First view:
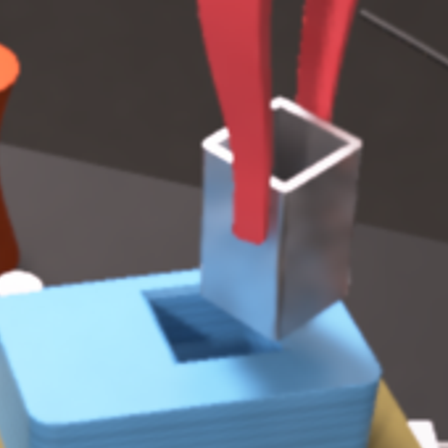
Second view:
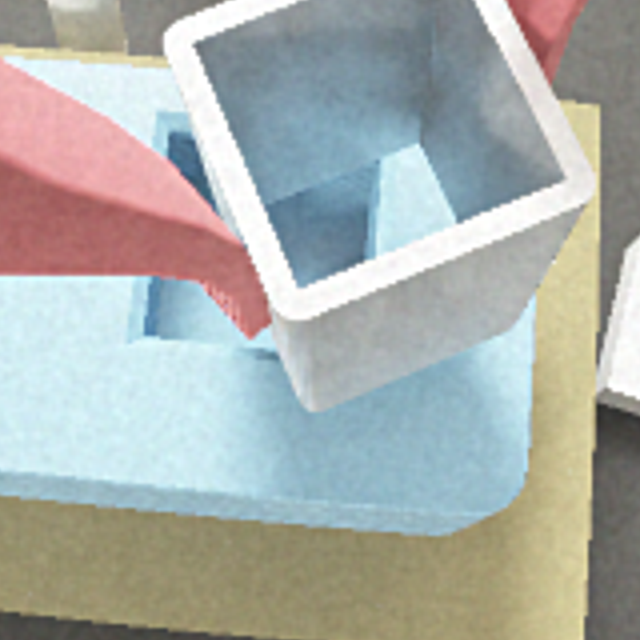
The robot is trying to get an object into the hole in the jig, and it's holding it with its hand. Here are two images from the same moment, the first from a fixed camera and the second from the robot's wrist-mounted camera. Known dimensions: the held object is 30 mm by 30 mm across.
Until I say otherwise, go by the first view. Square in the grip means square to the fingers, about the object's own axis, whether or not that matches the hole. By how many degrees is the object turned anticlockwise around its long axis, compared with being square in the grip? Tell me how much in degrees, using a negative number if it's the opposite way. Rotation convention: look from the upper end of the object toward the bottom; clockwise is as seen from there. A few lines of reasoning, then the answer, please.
Across its bottom, its midline runs from (234, 268) to (313, 318)
Square in the fingers, that would run from (224, 277) to (323, 309)
So it's rolled about 18° clockwise
=> -18
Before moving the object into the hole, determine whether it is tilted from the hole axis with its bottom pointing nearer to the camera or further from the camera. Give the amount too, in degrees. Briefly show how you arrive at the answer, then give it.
Bottom at (273, 293)
50 mm back along its center line: (282, 147)
If it were straight, that would be at (295, 140)
The difference has a component of 6.8 px nearer to the camera
At about 2.03 px/mm, that's 6.8 / 2.03 = 3.3 mm
Its upper end leans asin(3.3 / 50) = 4° that way, so its bottom points further from the camera
=> 4° further
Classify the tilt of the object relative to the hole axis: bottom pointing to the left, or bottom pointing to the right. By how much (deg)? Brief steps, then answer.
Bottom at (273, 293)
50 mm back along its center line: (282, 147)
If it were straight, that would be at (295, 140)
The difference has a component of 12.5 px to the left
At about 3.86 px/mm, that's 12.5 / 3.86 = 3.2 mm
Its upper end leans asin(3.2 / 50) = 4° that way, so its bottom points to the right
=> 4° right
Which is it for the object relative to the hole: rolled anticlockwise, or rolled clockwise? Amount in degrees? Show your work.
Across its bottom, its midline runs from (234, 268) to (313, 318)
Matched to the hole, that would run from (256, 260) to (291, 326)
So it's rolled about 28° anticlockwise
=> 28° anticlockwise
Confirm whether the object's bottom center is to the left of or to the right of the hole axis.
right
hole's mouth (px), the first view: (215, 319)
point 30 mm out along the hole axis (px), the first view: (225, 232)
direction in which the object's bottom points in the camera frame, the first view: [0.08, 0.73, 0.68]
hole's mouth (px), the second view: (265, 236)
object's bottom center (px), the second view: (369, 264)
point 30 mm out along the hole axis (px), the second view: (271, 153)
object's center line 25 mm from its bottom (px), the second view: (372, 202)
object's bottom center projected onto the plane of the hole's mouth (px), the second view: (360, 290)
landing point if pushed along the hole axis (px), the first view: (268, 327)
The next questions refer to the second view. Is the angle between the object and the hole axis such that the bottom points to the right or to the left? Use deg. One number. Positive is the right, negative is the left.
5
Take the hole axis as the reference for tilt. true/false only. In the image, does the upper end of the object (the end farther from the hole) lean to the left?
true
